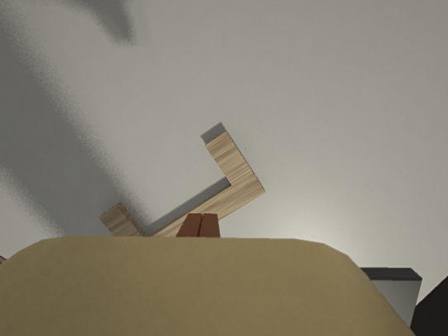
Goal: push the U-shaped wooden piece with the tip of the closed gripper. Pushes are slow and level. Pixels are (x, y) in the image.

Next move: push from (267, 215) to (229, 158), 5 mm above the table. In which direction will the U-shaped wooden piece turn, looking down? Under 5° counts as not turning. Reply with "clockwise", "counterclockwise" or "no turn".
counterclockwise
